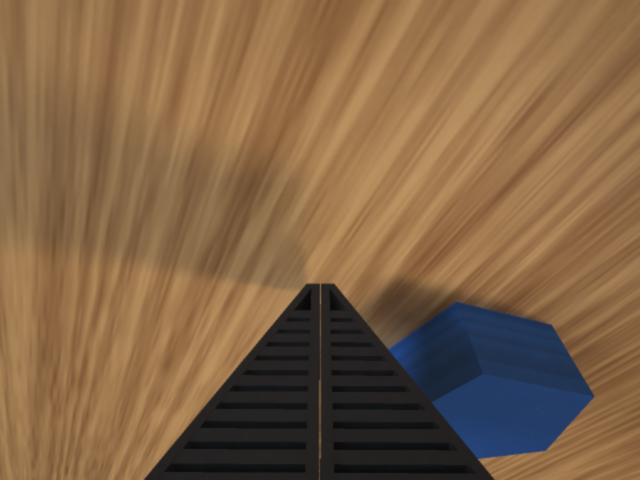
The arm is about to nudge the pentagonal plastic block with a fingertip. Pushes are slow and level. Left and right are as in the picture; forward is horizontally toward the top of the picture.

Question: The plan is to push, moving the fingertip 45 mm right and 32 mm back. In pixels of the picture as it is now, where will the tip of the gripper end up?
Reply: (450, 366)

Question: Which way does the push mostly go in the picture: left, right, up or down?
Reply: right

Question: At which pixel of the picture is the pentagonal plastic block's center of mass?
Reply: (474, 388)

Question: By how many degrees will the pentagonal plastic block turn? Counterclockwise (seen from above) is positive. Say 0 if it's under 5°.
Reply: 0
